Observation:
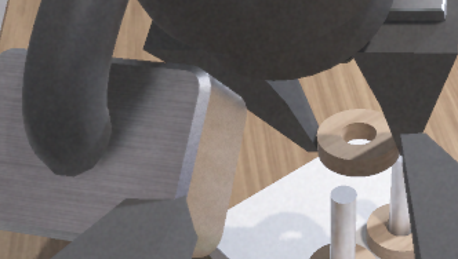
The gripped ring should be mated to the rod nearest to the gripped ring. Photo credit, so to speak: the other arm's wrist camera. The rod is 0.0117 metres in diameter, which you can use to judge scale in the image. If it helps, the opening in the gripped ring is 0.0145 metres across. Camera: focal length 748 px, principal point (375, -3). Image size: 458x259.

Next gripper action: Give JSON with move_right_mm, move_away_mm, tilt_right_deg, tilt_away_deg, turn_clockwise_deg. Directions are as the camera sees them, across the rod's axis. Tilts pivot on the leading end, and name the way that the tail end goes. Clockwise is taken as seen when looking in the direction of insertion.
{"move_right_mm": -6.1, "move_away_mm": 10.2, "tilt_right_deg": 3, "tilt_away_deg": 0, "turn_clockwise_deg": 0}
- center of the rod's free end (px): (343, 194)
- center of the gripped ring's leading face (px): (359, 150)
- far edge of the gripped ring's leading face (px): (359, 125)
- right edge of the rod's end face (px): (357, 194)
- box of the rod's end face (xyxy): [330, 185, 356, 203]
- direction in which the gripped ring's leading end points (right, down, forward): [0.01, 0.89, 0.45]
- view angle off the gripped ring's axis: 52°
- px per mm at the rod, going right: 2.3
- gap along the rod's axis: 32 mm
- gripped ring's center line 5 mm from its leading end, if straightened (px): (359, 140)
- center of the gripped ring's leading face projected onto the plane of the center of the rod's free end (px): (357, 210)
